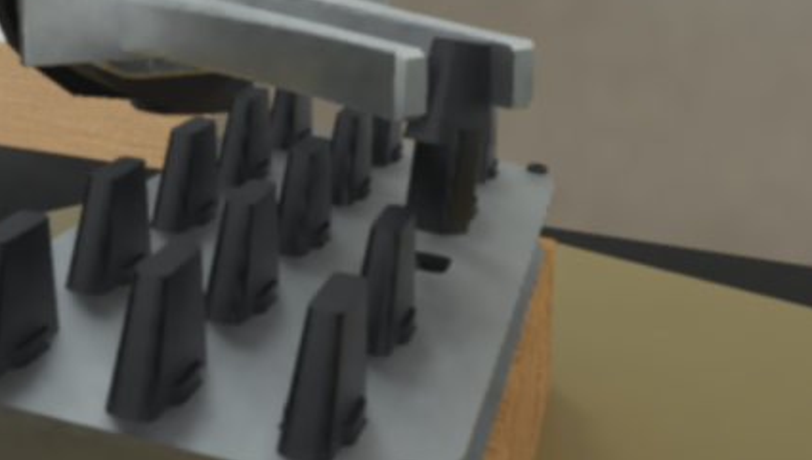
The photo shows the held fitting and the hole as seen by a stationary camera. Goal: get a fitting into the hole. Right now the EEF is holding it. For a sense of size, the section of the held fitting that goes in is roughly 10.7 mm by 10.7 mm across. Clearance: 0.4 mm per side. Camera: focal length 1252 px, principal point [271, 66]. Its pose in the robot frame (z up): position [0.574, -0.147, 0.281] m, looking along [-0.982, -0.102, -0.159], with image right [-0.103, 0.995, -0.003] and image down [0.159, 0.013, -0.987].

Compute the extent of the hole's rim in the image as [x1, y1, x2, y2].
[388, 247, 453, 275]
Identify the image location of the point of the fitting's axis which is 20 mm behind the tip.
[449, 131]
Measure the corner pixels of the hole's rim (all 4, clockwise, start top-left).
[399, 247], [453, 257], [444, 275], [388, 264]
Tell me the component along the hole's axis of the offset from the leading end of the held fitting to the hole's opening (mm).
8 mm
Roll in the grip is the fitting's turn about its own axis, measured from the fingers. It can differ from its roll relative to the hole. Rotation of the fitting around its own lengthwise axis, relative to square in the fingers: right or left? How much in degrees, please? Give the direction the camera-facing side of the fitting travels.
right, 25°
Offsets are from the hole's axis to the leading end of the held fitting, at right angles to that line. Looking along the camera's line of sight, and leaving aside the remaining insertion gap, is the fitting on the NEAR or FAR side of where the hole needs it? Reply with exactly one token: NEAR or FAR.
NEAR
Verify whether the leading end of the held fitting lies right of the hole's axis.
yes
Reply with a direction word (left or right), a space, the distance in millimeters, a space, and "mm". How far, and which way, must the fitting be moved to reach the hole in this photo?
left 2 mm
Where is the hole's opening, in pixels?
[421, 260]
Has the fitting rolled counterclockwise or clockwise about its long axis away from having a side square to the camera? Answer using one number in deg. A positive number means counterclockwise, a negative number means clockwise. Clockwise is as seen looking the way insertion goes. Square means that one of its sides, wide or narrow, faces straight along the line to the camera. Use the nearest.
-30
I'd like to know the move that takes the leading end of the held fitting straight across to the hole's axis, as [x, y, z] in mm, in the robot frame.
[-3.4, -1.8, 0.3]
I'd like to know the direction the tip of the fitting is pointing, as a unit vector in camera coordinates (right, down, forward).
[-0.14, 0.99, 0.03]
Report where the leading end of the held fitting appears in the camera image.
[435, 229]
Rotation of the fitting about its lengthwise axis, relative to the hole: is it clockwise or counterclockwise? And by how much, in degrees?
clockwise, 22°
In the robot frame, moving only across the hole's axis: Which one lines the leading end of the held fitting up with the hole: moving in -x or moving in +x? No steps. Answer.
-x
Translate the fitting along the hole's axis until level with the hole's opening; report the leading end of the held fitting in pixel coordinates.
[430, 267]
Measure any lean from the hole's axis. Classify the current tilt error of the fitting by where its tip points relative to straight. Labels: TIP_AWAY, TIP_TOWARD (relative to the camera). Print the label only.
TIP_TOWARD
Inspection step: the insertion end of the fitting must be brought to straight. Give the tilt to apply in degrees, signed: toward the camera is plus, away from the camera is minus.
-9°
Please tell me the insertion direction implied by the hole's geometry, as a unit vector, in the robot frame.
[-0.02, -0.10, -0.99]
